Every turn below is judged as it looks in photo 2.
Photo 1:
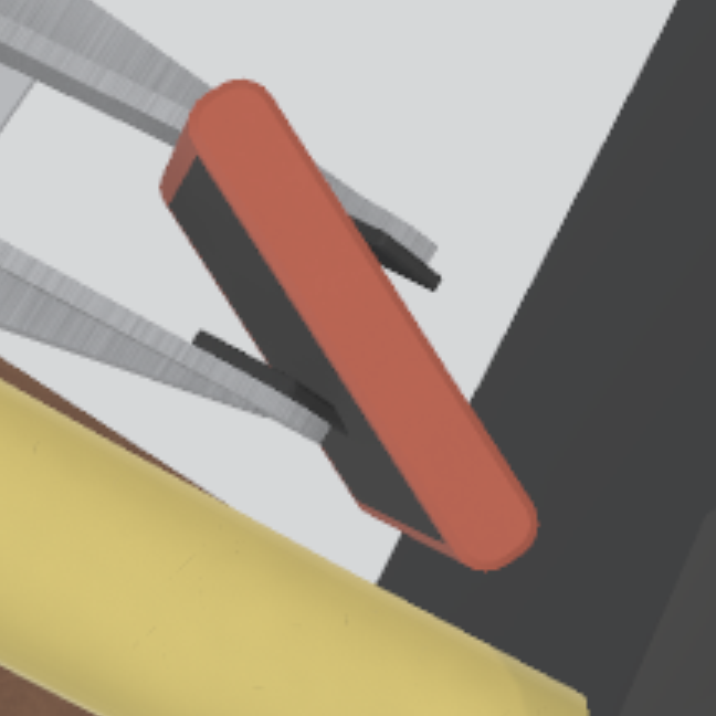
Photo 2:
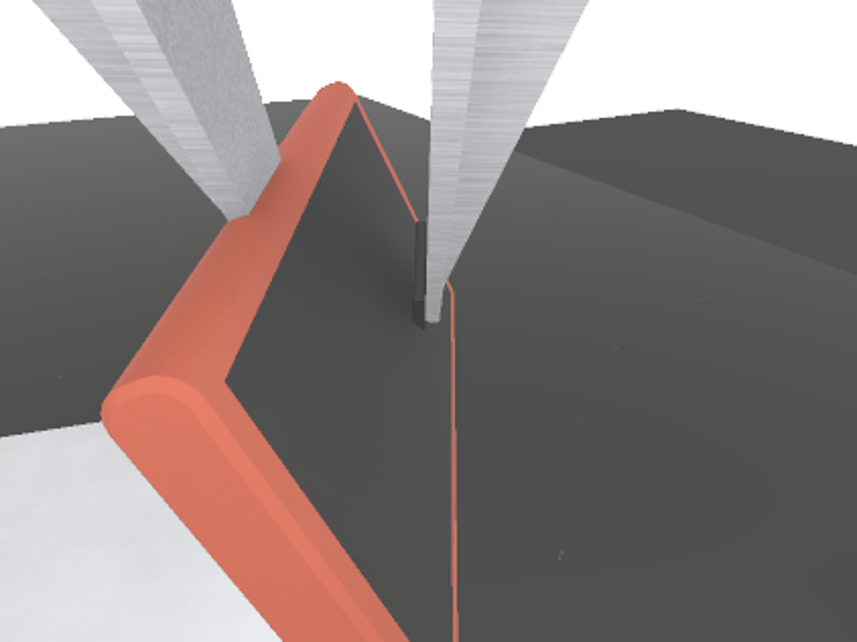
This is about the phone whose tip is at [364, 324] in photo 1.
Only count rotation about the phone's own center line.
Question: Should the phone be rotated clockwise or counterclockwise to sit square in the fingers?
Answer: Clockwise

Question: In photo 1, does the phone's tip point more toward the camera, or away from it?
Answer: Toward
